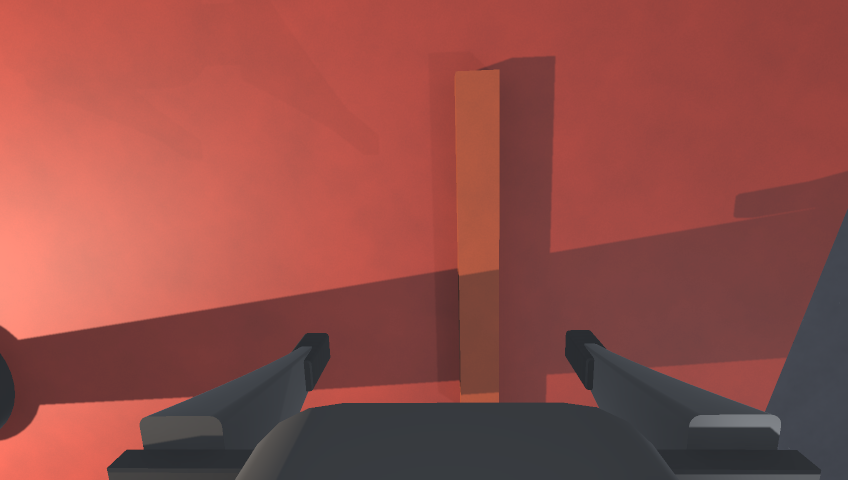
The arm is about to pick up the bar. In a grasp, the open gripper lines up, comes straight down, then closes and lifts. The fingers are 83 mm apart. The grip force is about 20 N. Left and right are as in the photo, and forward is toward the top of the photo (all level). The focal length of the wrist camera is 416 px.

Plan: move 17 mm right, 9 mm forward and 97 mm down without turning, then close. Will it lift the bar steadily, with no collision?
Yes

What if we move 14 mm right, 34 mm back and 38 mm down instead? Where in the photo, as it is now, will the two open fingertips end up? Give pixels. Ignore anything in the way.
(385, 378) and (567, 377)

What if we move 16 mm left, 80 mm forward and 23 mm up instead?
(235, 106) and (549, 95)

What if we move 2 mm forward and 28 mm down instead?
(346, 313) and (545, 310)
